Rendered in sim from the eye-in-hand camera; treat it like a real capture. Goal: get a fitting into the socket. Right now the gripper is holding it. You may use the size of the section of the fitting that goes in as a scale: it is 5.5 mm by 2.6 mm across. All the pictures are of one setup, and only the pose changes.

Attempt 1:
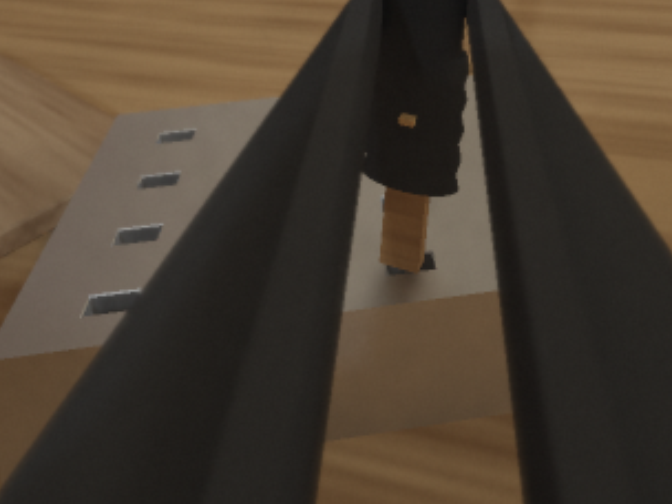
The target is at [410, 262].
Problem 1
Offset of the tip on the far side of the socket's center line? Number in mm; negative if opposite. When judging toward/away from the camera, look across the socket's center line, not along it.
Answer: 0
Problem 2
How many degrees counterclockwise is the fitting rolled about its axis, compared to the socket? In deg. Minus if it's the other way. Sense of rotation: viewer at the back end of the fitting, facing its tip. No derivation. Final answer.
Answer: -22
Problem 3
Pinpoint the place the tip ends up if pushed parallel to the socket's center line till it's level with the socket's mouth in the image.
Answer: [401, 265]

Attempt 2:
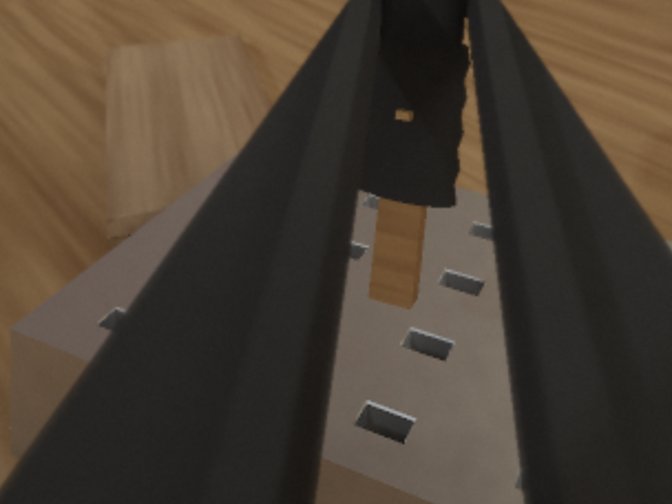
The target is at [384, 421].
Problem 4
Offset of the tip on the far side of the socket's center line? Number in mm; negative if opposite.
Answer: 4
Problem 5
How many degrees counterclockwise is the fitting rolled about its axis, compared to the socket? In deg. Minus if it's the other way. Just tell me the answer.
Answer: 4
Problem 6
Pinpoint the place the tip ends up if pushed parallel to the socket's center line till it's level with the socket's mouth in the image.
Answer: [389, 396]

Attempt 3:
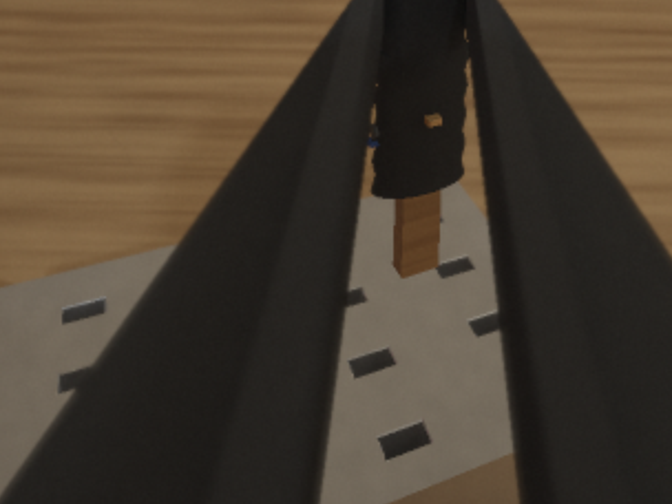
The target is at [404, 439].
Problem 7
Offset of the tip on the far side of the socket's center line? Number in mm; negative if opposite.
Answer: 4
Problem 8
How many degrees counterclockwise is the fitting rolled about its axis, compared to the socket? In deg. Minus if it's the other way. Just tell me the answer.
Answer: 5
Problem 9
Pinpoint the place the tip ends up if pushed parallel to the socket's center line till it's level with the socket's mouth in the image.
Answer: [414, 412]

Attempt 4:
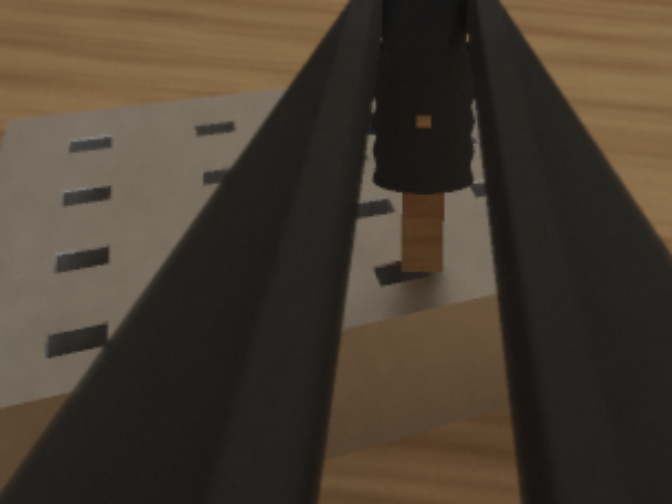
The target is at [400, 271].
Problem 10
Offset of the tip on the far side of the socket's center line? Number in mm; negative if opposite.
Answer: 1
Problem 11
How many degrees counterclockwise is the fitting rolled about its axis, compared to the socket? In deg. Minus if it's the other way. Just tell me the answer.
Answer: -21
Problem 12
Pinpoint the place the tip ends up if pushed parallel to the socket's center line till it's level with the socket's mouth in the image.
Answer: [422, 267]

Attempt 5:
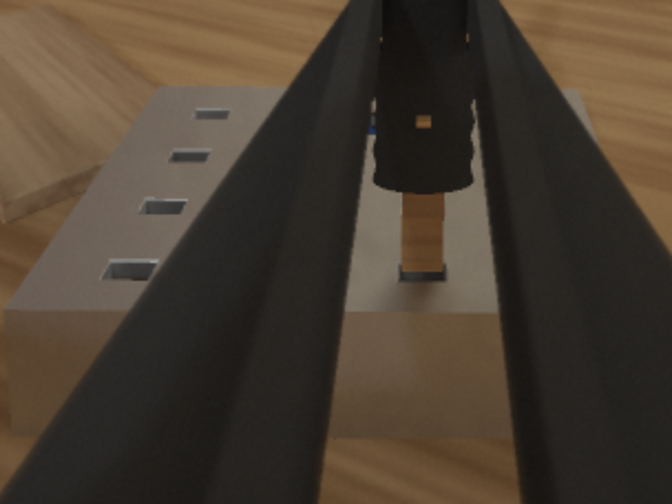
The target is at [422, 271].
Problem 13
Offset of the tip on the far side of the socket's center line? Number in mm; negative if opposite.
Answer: 0
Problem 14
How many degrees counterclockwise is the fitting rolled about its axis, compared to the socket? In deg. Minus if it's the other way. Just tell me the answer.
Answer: 0
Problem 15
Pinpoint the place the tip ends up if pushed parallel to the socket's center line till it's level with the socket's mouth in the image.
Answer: [422, 271]

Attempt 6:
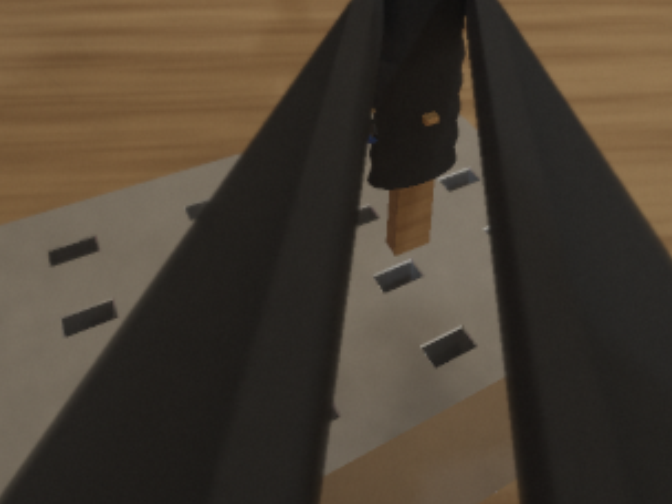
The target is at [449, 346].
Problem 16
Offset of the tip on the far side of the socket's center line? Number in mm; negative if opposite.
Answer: 9
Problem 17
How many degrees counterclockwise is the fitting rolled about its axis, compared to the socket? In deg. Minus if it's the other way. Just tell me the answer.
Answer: -2
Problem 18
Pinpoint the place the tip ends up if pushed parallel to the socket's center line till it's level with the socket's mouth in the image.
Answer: [405, 285]
